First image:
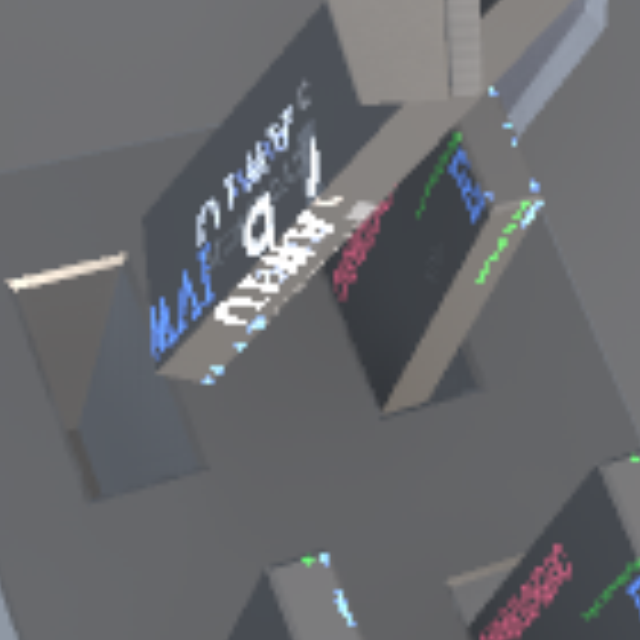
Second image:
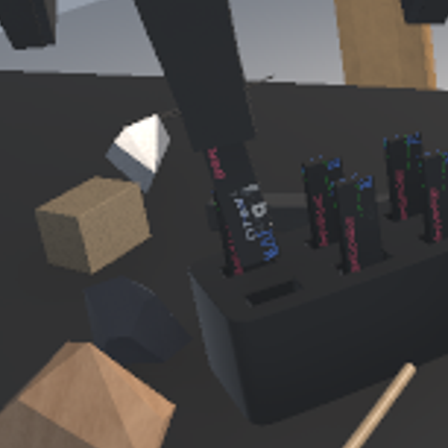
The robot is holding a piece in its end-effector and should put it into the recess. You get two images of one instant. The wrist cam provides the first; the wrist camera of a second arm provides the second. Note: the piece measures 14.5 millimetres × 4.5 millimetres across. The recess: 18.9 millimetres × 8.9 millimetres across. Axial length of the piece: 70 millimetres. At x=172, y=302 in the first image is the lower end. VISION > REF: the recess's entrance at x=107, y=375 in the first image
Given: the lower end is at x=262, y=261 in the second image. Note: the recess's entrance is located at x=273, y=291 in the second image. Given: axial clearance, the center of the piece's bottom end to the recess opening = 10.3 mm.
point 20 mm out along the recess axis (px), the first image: x=137, y=270
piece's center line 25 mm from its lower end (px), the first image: x=332, y=123
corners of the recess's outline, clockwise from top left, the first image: x=15, y=286, x=122, y=260, x=199, y=464, x=91, y=496
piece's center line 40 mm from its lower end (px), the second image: x=225, y=150
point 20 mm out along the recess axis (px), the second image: x=264, y=239
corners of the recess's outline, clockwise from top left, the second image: x=243, y=294, x=293, y=278, x=303, y=288, x=252, y=305
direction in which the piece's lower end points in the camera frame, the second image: [0.32, 0.95, -0.03]
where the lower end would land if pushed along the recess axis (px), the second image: x=266, y=287
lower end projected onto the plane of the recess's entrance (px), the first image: x=156, y=354

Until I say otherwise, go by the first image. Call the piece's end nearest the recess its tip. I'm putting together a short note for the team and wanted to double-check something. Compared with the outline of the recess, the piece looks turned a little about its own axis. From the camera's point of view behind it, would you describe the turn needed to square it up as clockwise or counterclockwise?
Counterclockwise

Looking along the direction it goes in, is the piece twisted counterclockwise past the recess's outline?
No.

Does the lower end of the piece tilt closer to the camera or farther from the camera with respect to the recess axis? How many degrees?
closer, 14°

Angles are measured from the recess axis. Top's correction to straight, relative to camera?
14° toward the camera.

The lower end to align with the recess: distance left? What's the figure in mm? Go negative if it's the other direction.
3.2

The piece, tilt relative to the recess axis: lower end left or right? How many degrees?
left, 16°

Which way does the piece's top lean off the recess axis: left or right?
right

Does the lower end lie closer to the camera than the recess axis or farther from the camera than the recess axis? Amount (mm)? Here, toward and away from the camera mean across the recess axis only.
farther, 3.0 mm

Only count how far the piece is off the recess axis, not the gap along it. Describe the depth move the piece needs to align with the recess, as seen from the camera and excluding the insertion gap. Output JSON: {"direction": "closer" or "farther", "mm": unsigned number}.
{"direction": "closer", "mm": 3.0}
